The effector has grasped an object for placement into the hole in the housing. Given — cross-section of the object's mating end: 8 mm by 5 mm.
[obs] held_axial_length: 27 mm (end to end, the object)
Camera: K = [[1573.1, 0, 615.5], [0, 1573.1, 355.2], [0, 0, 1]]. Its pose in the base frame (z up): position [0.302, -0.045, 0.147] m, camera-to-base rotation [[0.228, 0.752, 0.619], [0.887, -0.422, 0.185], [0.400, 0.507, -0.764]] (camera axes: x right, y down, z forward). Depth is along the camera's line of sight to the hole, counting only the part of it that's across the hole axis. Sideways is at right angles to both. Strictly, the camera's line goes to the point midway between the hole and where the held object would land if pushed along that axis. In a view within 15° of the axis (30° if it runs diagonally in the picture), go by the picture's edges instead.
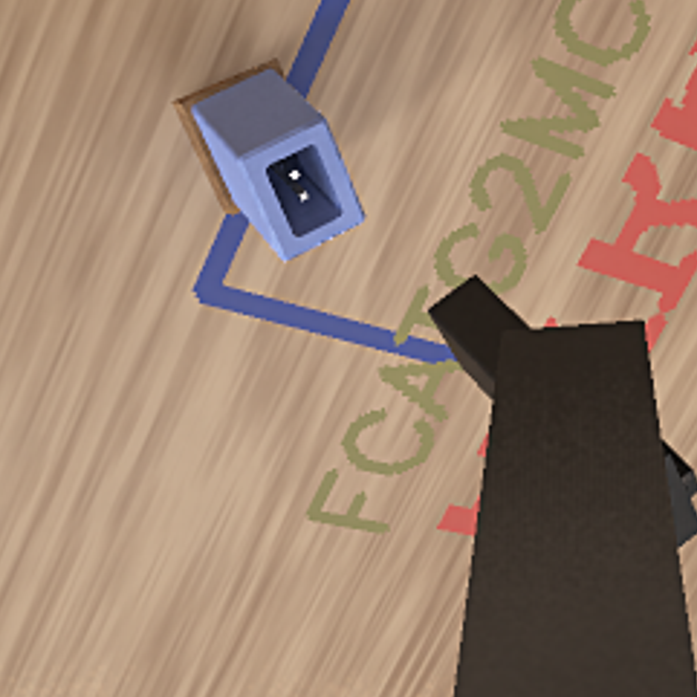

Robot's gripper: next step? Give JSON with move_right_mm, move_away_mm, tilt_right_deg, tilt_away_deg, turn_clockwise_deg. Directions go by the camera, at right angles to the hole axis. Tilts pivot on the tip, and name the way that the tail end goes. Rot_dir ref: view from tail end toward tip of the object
{"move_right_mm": -2.5, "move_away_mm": -2.1, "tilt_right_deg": 0, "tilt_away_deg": -7, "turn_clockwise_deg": 9}

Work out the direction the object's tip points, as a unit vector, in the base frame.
[-0.11, -0.15, -0.98]

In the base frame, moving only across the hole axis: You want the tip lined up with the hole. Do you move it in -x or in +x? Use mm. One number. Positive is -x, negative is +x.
1.2

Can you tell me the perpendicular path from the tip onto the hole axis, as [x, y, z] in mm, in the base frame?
[-1.2, -3.0, 0.3]

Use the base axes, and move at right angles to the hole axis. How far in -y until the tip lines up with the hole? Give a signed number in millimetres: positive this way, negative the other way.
3.0

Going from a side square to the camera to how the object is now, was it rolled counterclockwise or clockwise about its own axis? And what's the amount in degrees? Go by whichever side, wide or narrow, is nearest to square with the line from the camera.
clockwise, 10.1 deg

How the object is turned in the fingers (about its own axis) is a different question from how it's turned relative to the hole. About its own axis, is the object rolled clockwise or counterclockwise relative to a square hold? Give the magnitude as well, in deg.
counterclockwise, 15.4 deg
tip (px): [467, 320]
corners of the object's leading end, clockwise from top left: [424, 308], [474, 271], [509, 333], [461, 368]
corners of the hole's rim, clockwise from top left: [263, 167], [314, 142], [344, 214], [295, 239]
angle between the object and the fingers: 31.8 deg
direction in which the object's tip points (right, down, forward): [-0.55, -0.52, 0.65]
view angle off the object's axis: 44.5 deg
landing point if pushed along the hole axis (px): [338, 188]
